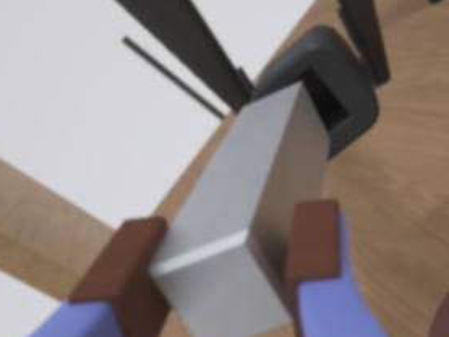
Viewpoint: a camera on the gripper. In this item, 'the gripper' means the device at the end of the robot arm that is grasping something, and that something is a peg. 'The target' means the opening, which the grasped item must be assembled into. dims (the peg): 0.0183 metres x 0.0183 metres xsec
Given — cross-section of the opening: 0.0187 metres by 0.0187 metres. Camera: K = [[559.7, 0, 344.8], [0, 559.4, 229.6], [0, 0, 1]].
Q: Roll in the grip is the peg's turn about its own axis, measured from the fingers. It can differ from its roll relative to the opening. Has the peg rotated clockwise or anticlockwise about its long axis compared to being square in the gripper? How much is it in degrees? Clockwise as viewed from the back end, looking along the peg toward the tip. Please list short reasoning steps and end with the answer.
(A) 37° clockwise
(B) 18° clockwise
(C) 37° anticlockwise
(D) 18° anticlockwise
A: Across its tip, its midline runs from (274, 97) to (299, 146)
Square in the fingers, that would run from (283, 94) to (291, 148)
So it's rolled about 18° anticlockwise
Answer: D
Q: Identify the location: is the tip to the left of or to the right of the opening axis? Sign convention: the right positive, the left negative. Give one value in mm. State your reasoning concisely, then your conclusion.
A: Tip at (287, 122), opening at (307, 112)
Gap along the axis ≈ 11.3 mm
Pushed straight in, it lands at (290, 111)
Its miss has a component of 17.2 px to the left
Scale that way ≈ 3.33 px/mm
Offset = 17.2 / 3.33 = 5.2 mm
Answer: -5.2
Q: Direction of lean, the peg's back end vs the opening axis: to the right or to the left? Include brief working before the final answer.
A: Tip at (287, 122)
50 mm back along its center line: (259, 201)
If it were straight, that would be at (270, 193)
The difference has a component of 10.1 px to the left
At about 4.91 px/mm, that's 10.1 / 4.91 = 2.1 mm
Its back end leans asin(2.1 / 50) = 2° that way, so its tip points to the right
Answer: left
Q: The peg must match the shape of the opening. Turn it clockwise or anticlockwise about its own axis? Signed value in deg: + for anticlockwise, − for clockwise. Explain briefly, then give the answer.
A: Across its tip, its midline runs from (274, 97) to (299, 146)
Matched to the opening, that would run from (268, 100) to (305, 143)
So it's rolled about 15° clockwise
Answer: 15
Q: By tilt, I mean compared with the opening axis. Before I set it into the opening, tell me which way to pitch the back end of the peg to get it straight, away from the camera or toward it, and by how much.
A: Toward the camera by 3°
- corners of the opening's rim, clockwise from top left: (263, 107), (310, 67), (350, 116), (304, 153)
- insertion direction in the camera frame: [-0.02, -0.46, 0.89]
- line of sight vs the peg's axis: 20°
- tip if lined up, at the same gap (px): (306, 123)
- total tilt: 4°
